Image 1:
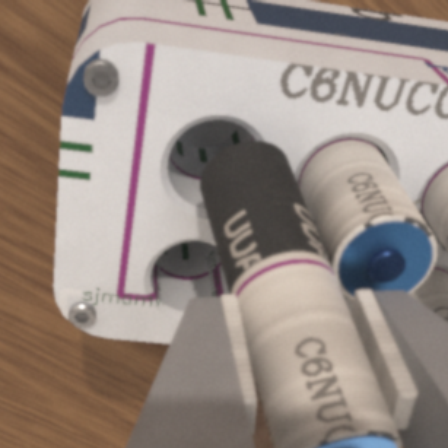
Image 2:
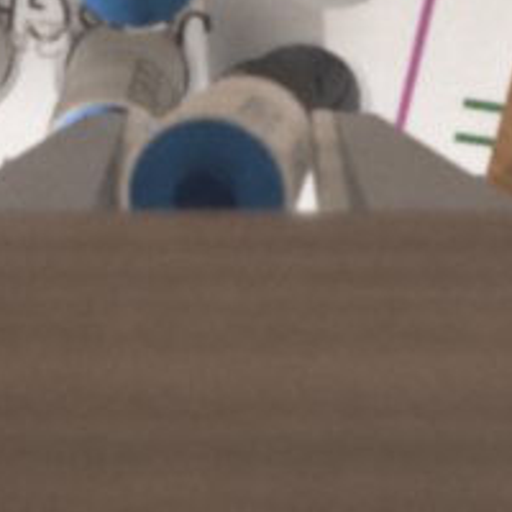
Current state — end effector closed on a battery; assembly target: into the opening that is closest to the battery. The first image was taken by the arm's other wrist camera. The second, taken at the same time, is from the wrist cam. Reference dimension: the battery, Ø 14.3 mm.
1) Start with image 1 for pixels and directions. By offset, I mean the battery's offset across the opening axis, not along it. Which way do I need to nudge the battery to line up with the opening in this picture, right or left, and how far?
Left, 4.1 mm
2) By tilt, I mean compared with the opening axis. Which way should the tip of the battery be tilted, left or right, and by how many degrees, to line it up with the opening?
Right, 3.2 degrees
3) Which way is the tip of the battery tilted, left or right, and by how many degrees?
Left, 3.2 degrees
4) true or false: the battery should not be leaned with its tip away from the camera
false
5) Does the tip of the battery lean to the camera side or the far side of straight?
It leans to the camera side, by 16.9°.
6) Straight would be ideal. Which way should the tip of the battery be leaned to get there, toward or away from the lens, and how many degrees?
Away from the lens, 16.9°
